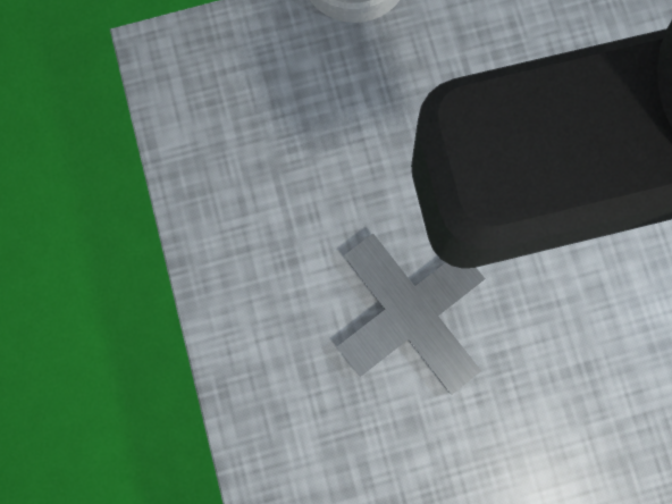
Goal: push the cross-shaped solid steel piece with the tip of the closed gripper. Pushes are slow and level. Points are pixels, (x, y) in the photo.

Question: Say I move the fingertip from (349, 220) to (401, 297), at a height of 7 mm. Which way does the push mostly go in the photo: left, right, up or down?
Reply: down

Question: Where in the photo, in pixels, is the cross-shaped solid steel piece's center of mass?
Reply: (411, 313)

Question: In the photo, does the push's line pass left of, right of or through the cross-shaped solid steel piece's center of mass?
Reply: Through it

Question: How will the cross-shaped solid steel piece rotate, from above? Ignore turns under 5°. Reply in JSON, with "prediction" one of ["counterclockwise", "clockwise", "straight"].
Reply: {"prediction": "straight"}
